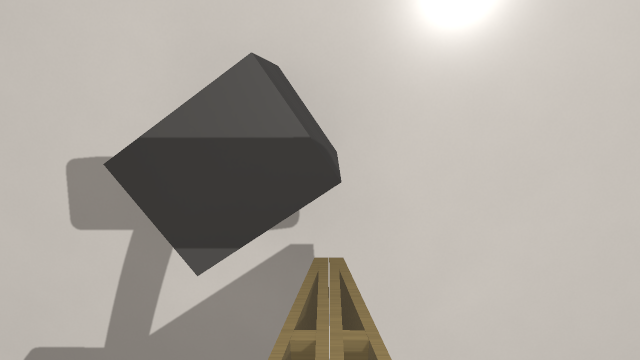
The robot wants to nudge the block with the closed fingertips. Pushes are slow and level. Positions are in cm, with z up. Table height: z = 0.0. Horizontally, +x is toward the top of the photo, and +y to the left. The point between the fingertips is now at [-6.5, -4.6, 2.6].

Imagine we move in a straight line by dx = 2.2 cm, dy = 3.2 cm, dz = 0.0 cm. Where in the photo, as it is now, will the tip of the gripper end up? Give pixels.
[213, 209]

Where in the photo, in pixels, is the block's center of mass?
[243, 156]

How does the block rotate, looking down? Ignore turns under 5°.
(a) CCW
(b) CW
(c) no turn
b
